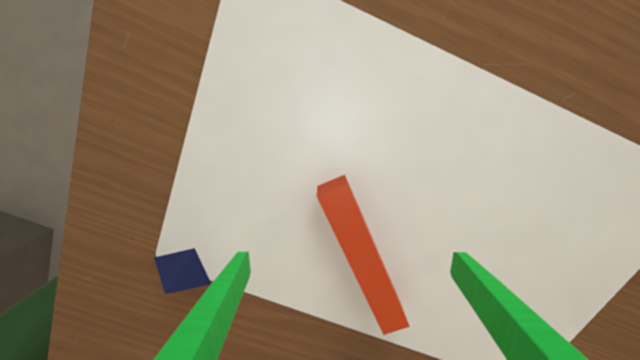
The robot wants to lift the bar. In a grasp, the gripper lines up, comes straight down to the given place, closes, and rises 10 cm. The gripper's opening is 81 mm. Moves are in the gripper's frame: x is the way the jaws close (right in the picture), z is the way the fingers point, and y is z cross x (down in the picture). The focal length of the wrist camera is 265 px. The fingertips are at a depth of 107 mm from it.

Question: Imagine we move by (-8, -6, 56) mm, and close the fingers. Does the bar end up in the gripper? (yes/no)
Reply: no

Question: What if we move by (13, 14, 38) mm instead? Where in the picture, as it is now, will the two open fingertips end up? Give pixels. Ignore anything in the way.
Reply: (293, 241) and (440, 241)

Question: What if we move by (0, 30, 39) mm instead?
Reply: (272, 266) and (413, 266)
